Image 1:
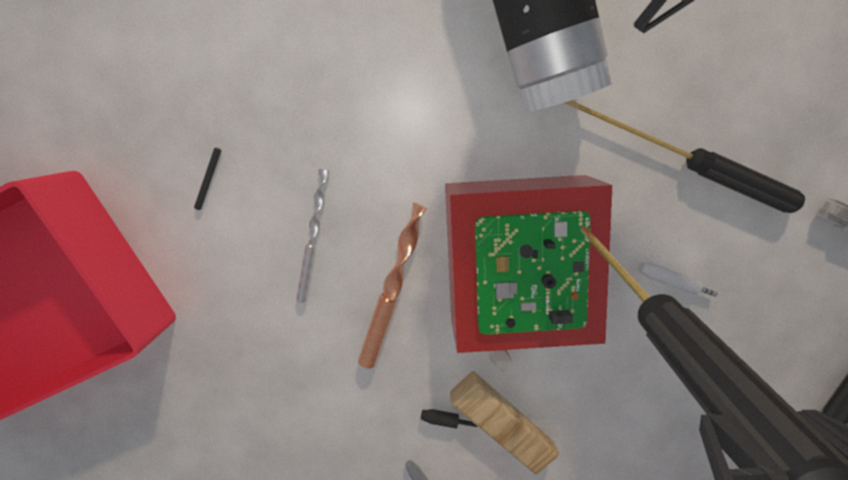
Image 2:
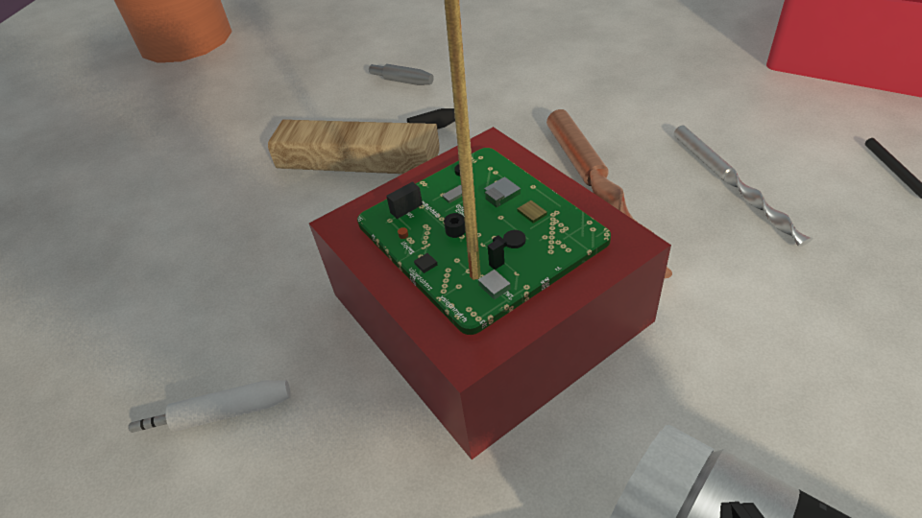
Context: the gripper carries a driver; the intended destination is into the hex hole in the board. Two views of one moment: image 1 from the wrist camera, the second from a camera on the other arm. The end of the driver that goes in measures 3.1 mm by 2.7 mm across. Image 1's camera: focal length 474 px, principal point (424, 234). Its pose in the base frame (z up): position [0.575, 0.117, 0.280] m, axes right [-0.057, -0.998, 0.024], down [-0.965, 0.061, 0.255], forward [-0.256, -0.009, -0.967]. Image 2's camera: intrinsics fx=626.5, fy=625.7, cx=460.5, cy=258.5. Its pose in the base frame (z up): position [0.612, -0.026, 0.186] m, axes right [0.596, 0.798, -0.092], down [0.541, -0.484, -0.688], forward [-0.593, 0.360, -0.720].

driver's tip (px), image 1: (583, 228)
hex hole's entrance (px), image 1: (549, 282)
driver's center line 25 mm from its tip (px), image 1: (599, 246)
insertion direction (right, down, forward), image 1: [-0.02, -0.25, 0.97]
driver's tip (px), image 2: (475, 276)
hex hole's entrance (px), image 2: (454, 220)
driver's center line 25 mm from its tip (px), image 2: (469, 203)
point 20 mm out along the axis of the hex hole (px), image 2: (447, 171)
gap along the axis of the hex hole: 8.1 mm
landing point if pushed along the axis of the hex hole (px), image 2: (477, 295)
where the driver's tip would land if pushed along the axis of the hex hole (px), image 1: (577, 224)

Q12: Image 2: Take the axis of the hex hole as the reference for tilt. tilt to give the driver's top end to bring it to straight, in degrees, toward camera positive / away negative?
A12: +5°

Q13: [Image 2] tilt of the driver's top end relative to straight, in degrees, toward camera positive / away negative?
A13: -5°

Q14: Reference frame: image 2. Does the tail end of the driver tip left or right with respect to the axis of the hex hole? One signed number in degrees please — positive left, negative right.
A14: -1

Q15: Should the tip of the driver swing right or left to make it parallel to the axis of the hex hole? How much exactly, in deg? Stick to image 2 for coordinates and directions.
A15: 1 degree right

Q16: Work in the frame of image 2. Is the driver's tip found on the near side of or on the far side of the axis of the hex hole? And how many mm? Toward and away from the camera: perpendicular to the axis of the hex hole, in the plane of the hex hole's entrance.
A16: 33.0 mm to the near side

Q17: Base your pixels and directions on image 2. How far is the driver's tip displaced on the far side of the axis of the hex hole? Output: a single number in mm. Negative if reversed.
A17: -33.0

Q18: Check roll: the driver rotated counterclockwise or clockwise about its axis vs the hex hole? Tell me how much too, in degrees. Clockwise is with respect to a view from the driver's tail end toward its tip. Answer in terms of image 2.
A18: Unclear from this view: probably between 14 degrees clockwise and 23 degrees counterclockwise. A closer look or another angle would help.

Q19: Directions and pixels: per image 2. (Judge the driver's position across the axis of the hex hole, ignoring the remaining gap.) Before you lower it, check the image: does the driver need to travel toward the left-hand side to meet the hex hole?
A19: Yes

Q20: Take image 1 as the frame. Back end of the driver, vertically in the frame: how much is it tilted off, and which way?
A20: 4°, down

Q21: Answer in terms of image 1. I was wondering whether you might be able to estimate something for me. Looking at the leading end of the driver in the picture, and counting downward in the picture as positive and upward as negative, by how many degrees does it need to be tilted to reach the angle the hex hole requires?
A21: +4°
